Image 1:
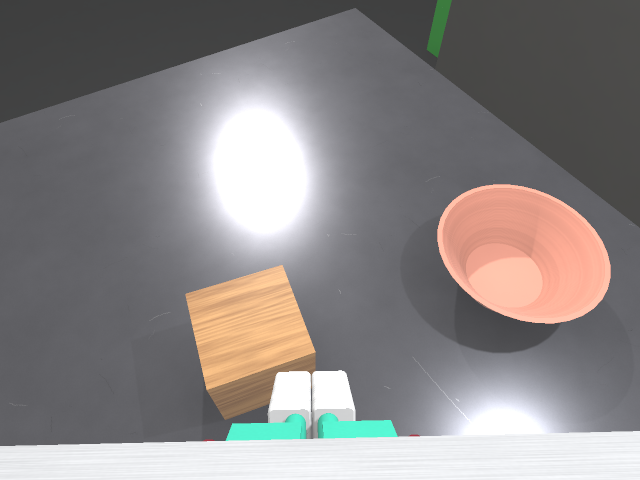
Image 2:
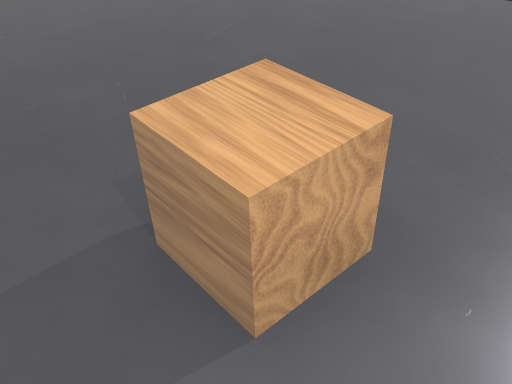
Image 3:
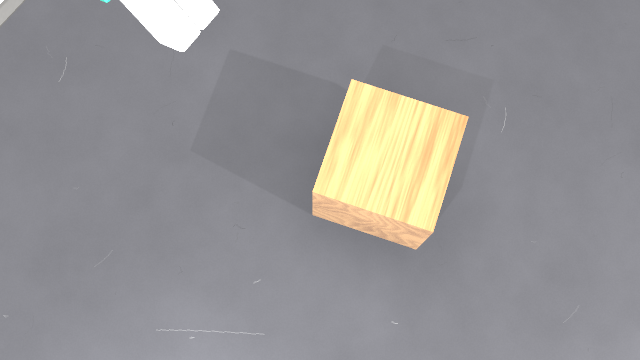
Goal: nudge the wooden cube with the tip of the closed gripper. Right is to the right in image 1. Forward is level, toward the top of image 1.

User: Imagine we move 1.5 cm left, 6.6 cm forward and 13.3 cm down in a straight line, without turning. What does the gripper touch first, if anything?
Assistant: The wooden cube
